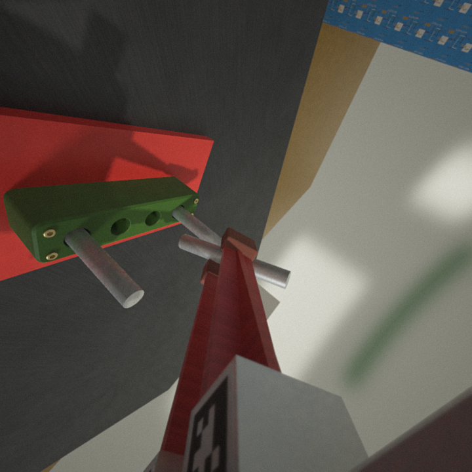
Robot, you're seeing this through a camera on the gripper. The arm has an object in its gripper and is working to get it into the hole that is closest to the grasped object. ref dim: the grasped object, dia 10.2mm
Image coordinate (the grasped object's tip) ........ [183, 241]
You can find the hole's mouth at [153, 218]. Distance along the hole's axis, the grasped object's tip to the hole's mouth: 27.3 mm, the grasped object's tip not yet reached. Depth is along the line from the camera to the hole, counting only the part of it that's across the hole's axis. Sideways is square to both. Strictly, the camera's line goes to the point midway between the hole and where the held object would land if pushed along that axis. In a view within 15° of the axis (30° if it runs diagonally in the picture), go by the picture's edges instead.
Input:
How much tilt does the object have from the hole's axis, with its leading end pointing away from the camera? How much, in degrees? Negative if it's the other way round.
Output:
10

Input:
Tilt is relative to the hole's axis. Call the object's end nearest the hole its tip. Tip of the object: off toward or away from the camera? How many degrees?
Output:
Away, 10°

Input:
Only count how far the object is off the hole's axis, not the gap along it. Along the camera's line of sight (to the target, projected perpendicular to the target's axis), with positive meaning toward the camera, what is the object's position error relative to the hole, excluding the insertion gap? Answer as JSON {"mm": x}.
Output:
{"mm": -2.7}

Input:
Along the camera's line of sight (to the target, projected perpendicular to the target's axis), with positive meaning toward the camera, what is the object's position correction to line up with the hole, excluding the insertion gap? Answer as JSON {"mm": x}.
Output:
{"mm": 2.7}

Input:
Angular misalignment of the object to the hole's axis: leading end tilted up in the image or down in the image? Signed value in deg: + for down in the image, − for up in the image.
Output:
17

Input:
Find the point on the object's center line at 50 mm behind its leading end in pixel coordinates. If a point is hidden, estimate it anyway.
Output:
[252, 266]

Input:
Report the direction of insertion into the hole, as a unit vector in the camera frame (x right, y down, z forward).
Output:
[-0.76, -0.59, 0.29]

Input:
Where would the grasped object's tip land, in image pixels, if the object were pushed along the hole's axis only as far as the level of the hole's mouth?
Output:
[157, 218]

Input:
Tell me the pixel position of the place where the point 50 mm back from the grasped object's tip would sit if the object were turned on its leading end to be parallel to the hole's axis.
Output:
[241, 291]
